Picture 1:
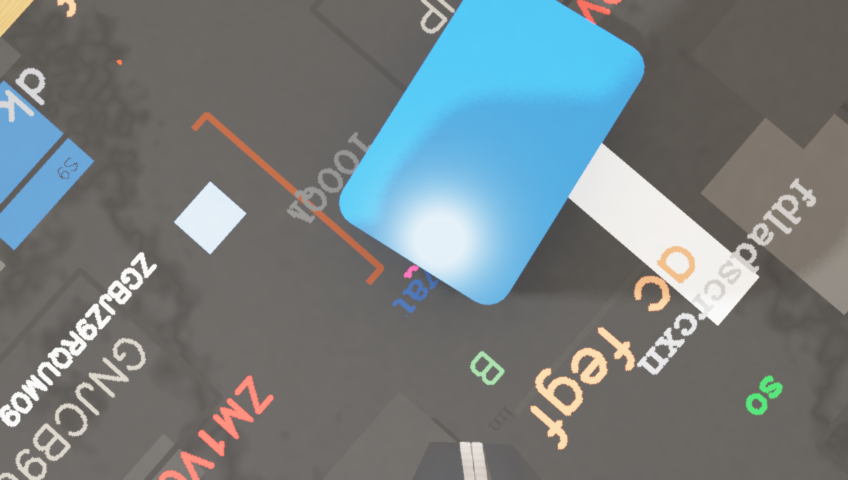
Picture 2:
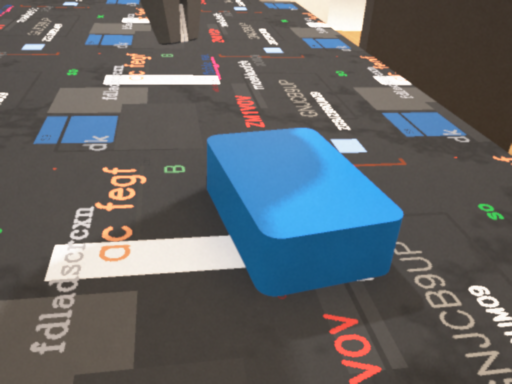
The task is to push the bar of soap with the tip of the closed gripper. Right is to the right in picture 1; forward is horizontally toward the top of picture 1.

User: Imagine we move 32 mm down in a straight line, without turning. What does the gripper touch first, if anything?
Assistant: Nothing
